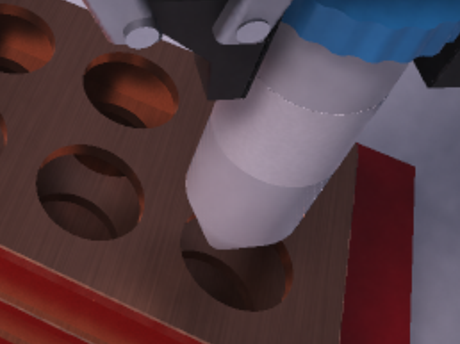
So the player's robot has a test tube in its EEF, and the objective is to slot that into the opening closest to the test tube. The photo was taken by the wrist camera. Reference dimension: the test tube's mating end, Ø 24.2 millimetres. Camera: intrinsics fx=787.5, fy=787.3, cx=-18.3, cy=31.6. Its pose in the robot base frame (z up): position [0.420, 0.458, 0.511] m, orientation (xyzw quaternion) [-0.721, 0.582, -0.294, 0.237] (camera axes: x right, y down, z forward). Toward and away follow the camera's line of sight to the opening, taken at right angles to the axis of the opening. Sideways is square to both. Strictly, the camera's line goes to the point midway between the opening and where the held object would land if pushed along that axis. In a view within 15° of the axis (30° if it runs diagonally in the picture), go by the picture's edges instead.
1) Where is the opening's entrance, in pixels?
(236, 255)
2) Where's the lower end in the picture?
(219, 237)
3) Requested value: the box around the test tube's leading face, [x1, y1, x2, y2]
[205, 225, 232, 249]
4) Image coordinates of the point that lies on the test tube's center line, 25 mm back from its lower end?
(247, 184)
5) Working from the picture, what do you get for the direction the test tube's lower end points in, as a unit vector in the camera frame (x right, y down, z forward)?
[-0.01, 0.64, 0.77]
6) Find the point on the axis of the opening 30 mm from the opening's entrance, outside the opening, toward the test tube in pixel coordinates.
(292, 185)
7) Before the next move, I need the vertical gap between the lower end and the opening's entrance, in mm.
1.7
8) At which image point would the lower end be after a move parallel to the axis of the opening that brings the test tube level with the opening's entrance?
(216, 241)
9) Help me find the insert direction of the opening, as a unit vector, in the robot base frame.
[0.00, 0.00, -1.00]
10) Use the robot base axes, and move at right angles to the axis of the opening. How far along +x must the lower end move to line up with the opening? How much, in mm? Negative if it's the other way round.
-2.7
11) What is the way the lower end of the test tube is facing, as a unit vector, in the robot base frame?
[0.09, -0.13, -0.99]
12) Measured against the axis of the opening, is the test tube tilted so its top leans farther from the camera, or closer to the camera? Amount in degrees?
8 deg closer
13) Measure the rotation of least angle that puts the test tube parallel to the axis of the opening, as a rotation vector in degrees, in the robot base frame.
[7, 5, 0]
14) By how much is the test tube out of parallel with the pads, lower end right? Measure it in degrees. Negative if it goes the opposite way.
0
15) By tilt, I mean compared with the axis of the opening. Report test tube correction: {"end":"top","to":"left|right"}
{"end":"top","to":"right"}
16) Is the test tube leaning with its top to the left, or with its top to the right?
Top to the left
